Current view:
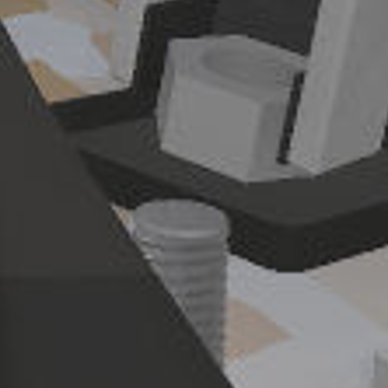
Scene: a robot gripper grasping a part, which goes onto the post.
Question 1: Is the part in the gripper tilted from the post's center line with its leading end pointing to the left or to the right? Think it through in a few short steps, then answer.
Leading end at (235, 143)
10 mm back along its center line: (244, 99)
If it were straight, that would be at (237, 96)
The difference has a component of 7.2 px to the right
At about 4.99 px/mm, that's 7.2 / 4.99 = 1.4 mm
Its tail end leans asin(1.4 / 10) = 8° that way, so its leading end points to the left
So: Left
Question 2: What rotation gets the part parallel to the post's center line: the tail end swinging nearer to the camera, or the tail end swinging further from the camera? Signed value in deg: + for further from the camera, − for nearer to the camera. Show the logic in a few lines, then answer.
If it were straight, the part would be seen about 73° from end-on
It's seen about 67° from end-on
Its tail end leans 73 - 67 = 6° nearer to the camera, so its leading end points further from the camera
So: 6
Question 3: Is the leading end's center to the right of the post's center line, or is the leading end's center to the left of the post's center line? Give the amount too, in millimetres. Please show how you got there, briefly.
Leading end at (235, 143), post at (180, 215)
Gap along the axis ≈ 12.0 mm
Pushed straight on, it lands at (233, 198)
Its miss has a component of 52.2 px to the right
Scale that way ≈ 4.98 px/mm
Offset = 52.2 / 4.98 = 10.5 mm
So: 10.5 mm right
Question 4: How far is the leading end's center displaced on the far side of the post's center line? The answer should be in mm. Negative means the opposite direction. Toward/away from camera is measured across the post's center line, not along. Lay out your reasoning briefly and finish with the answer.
Leading end at (235, 143), post at (180, 215)
Gap along the axis ≈ 12.0 mm
Pushed straight on, it lands at (233, 198)
Its miss has a component of 20.0 px further from the camera
Scale that way ≈ 1.63 px/mm
Offset = 20.0 / 1.63 = 12.3 mm
So: 12.3
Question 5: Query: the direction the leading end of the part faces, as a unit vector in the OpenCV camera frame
[-0.12, 0.95, 0.29]
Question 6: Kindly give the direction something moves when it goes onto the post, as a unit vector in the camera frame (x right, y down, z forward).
[0.00, 0.99, 0.15]
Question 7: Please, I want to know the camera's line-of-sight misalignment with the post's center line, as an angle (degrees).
70
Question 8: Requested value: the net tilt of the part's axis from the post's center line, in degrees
11
